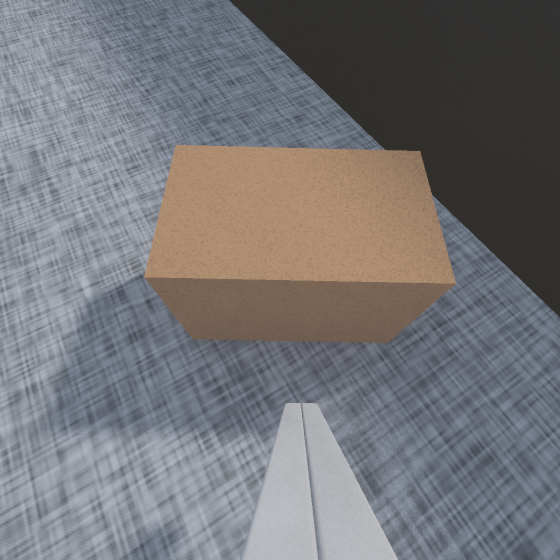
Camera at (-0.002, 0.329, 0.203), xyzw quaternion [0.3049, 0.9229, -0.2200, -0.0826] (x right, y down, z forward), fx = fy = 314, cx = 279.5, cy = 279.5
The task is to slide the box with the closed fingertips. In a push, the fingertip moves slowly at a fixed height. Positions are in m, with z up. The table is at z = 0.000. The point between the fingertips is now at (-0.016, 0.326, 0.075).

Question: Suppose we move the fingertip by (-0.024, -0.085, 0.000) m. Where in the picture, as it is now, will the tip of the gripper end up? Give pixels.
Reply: (230, 231)

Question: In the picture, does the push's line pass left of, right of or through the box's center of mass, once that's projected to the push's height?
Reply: Left of it

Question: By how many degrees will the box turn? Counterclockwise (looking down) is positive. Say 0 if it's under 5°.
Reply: -24

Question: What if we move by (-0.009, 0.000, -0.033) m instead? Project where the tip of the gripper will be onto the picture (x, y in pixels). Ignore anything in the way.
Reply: (309, 404)

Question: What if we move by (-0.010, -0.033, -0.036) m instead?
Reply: (270, 350)
